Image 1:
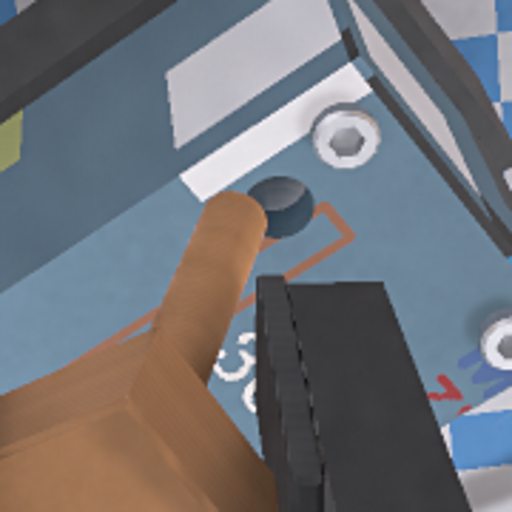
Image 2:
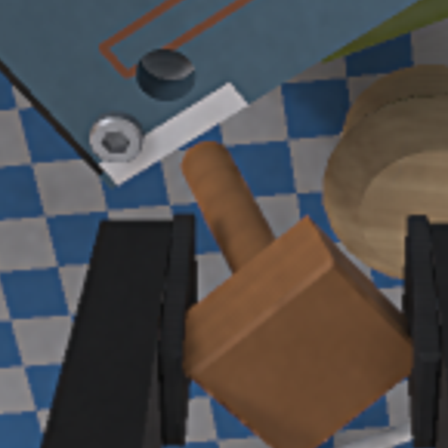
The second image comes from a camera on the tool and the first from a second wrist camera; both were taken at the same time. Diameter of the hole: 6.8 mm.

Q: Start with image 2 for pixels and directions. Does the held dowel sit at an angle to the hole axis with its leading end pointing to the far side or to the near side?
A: far side
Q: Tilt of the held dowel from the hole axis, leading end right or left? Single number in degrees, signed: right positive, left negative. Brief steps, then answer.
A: Leading end at (206, 163)
30 mm back along its center line: (287, 320)
If it were straight, that would be at (185, 336)
The difference has a component of 99.2 px right
At about 10.69 px/mm, that's 99.2 / 10.69 = 9.3 mm
Its tail end leans asin(9.3 / 30) = 18° that way, so its leading end points left
So: -18
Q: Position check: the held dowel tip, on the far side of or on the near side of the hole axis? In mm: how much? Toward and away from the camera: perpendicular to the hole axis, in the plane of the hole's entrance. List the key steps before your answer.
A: Image 2: leading end at (206, 163), hole at (165, 75)
Image 1: leading end at (235, 218), hole at (278, 207)
Let g be the gap along the axis, d the offset away from image 2's camera, and s the offset to the right in image 2
s ≈ 5.8 mm
In image 2 it looks 8.6 mm out along the axis: 0.51 g + 0.86 d - 0.03 s = 8.6
In image 1 it looks 0.2 mm out along the axis: 0.54 g - 0.79 d - 0.3 s = 0.2
Solving: g = 9.9 mm, d = 4.3 mm
So: far side, 4.3 mm
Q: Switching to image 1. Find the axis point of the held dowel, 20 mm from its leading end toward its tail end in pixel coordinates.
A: (174, 365)
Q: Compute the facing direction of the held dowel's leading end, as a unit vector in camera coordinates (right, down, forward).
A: [0.32, -0.41, 0.85]
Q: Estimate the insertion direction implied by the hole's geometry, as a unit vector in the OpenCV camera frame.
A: [0.01, -0.39, 0.92]
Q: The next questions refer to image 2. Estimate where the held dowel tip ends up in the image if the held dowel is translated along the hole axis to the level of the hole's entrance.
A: (211, 115)
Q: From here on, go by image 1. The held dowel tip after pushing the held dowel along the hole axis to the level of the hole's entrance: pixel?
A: (224, 160)
